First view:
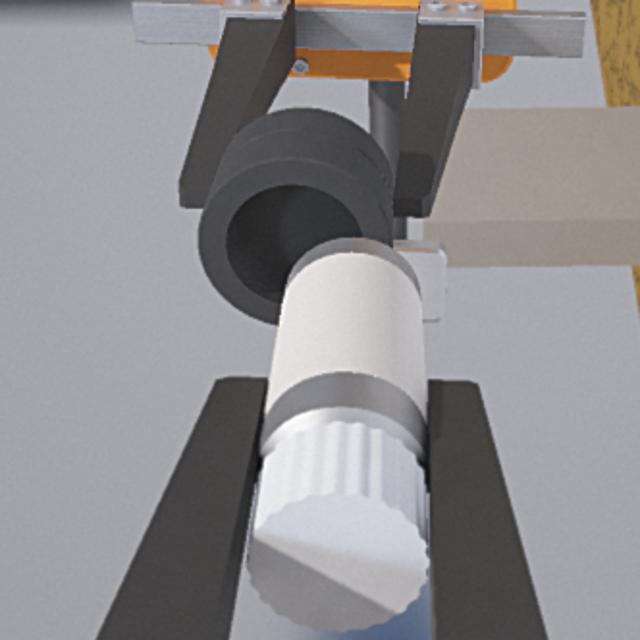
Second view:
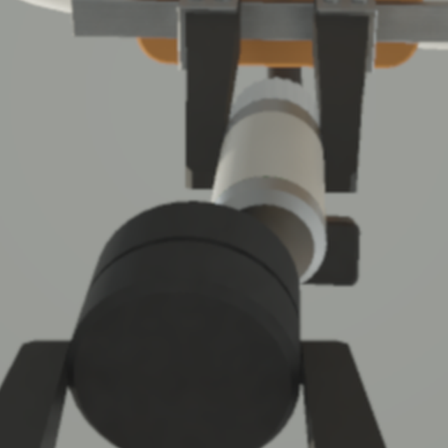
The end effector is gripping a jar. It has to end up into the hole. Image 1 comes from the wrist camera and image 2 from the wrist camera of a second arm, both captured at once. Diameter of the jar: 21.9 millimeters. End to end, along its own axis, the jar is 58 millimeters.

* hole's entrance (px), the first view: (294, 246)
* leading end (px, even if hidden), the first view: (353, 290)
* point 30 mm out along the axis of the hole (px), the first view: (276, 346)
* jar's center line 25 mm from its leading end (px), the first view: (348, 384)
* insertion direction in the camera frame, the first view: [0.00, -0.40, 0.92]
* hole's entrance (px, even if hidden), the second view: (197, 289)
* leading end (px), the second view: (265, 247)
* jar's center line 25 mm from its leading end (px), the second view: (269, 183)
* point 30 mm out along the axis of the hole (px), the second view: (211, 202)
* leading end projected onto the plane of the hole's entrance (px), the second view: (262, 294)
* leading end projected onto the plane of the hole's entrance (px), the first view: (357, 245)

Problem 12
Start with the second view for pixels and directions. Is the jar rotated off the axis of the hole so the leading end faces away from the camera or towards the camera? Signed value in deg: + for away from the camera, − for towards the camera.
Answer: 0

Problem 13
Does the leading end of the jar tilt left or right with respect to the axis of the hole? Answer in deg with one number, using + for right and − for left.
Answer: -1

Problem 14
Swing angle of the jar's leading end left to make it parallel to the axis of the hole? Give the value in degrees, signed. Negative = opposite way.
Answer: -1

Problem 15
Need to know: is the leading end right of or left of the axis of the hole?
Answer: right

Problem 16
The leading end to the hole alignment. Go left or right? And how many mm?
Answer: 10.9 mm left

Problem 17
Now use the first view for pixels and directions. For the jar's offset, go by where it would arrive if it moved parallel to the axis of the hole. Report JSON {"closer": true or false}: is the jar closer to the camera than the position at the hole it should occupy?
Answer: {"closer": true}

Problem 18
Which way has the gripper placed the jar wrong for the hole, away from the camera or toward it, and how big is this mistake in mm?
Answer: Toward the camera, 1.8 mm.
